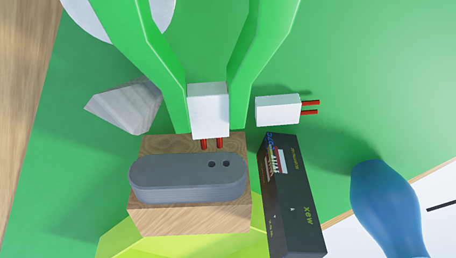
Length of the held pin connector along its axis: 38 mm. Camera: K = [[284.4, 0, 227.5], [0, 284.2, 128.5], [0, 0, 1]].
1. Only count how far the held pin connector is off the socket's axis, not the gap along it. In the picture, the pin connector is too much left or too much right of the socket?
Too much left
